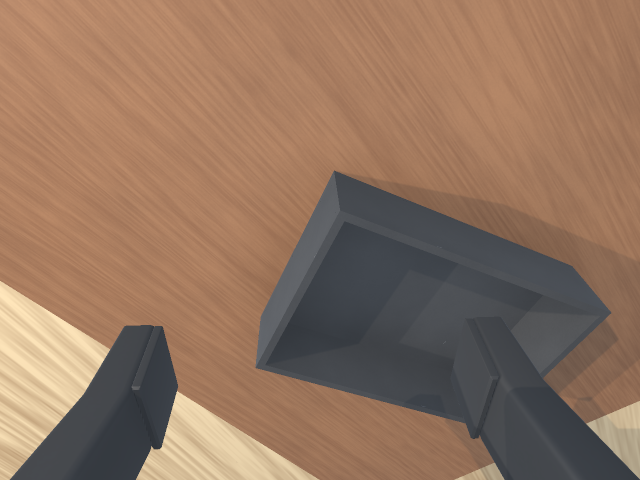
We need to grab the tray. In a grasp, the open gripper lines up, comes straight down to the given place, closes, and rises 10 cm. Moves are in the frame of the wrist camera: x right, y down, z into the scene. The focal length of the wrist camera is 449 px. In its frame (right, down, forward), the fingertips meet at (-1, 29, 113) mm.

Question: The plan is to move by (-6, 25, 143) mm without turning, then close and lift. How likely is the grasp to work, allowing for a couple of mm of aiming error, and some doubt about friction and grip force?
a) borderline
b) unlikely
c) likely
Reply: c
